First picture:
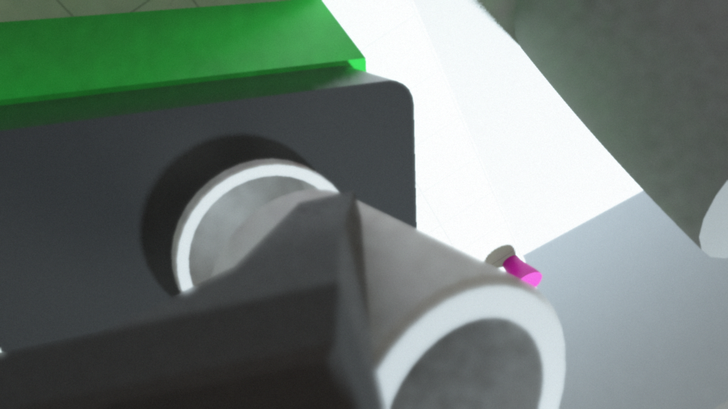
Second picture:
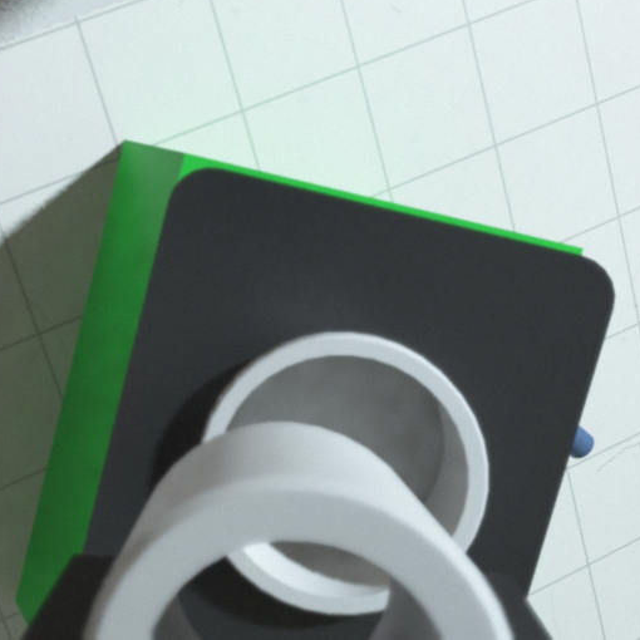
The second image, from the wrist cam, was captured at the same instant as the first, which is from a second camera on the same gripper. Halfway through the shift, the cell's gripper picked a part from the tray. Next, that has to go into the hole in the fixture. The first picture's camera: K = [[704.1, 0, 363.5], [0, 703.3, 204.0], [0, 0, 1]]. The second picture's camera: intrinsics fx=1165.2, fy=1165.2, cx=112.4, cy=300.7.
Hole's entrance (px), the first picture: (270, 254)
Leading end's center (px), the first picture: (305, 287)
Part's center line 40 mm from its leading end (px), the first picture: (426, 381)
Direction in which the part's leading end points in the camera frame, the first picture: [-0.52, -0.25, 0.82]
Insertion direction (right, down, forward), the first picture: [-0.43, -0.29, 0.86]
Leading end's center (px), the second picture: (281, 572)
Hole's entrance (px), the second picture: (340, 477)
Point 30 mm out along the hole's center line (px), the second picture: (355, 531)
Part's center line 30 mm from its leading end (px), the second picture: (288, 636)
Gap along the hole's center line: 40.1 mm
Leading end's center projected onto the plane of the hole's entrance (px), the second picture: (277, 492)
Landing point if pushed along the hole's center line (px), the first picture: (246, 223)
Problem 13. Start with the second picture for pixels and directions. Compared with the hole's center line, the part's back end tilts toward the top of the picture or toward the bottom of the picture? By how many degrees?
Up, 6°
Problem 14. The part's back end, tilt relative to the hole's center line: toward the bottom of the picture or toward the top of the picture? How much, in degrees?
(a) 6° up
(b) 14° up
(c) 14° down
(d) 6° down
a
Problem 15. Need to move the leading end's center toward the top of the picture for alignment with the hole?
Yes
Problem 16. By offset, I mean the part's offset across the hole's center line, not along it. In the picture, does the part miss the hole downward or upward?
It misses downward in the picture.
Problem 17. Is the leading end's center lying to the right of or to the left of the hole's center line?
Left
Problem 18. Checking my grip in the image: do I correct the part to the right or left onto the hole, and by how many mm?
Right, 10.2 mm
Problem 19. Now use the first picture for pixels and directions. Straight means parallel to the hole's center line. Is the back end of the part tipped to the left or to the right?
right
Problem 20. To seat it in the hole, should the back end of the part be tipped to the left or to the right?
left
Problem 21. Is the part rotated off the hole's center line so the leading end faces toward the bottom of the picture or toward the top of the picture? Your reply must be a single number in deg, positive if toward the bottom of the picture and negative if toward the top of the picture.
1
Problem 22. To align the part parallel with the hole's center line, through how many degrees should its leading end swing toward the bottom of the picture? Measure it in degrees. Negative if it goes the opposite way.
-1
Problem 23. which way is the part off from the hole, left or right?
left
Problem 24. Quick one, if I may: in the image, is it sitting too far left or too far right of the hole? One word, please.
left
